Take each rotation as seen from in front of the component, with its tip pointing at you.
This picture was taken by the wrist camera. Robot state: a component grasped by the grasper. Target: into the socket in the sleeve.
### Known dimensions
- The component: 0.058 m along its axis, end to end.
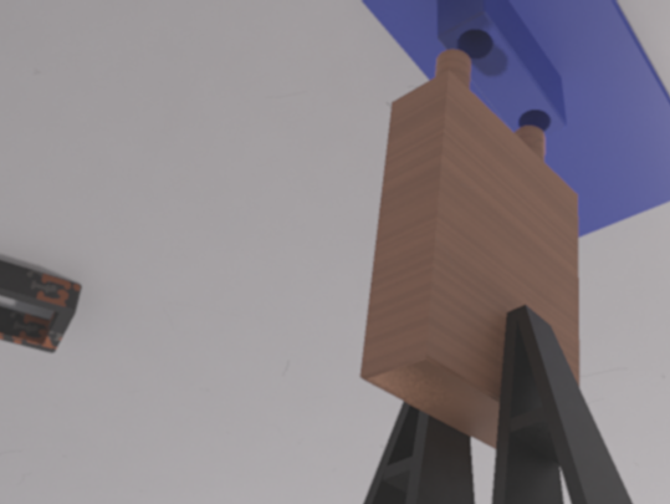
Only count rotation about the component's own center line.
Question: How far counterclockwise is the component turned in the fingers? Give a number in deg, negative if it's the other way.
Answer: 0
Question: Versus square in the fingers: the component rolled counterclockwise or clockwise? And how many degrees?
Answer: 0°
